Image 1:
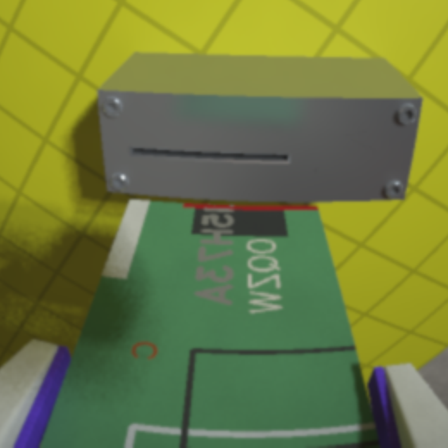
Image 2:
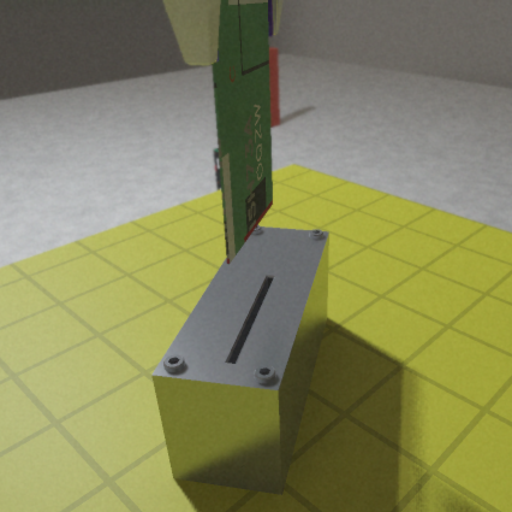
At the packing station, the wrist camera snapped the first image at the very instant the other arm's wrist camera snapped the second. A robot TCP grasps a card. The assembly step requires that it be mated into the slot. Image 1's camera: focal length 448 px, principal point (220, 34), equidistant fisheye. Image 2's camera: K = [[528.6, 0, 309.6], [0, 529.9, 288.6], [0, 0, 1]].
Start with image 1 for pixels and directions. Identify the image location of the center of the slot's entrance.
(208, 156)
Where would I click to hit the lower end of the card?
(223, 206)
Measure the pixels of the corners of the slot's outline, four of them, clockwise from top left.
(130, 148), (288, 155), (288, 162), (130, 154)
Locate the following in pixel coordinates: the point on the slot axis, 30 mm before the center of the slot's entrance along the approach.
(197, 204)
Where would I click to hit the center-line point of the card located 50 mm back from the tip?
(217, 343)
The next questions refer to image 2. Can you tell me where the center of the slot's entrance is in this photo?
(253, 314)
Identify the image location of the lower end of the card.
(252, 230)
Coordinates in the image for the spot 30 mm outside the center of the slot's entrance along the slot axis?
(248, 241)
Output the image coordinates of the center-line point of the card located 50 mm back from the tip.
(245, 79)
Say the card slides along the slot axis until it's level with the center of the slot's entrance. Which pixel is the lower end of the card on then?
(257, 302)
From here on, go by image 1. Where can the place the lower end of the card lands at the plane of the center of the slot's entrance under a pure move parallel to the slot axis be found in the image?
(230, 156)
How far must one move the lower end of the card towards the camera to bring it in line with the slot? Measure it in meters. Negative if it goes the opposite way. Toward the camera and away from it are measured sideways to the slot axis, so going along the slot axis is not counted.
-0.0016
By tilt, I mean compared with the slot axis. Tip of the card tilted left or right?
Left
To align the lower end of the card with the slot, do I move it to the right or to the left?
left
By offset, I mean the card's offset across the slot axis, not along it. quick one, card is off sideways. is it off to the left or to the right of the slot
to the right
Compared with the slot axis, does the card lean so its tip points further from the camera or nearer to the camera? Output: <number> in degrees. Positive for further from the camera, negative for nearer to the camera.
0
